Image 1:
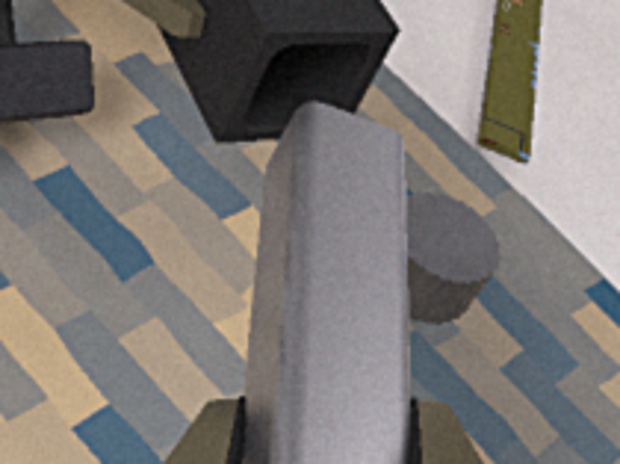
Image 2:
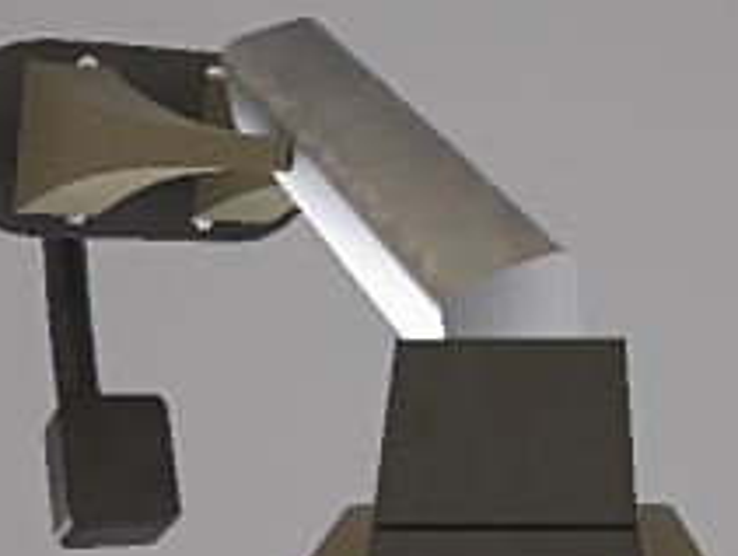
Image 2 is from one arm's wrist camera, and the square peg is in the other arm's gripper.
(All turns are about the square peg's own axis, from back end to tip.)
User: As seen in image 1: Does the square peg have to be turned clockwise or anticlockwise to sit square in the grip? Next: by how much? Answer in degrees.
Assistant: 25° anticlockwise
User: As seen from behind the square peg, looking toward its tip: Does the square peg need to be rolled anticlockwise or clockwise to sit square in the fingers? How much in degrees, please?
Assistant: 25° anticlockwise
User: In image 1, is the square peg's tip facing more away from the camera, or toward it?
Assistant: away
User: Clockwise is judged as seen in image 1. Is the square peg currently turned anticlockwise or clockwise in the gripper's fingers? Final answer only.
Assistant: clockwise
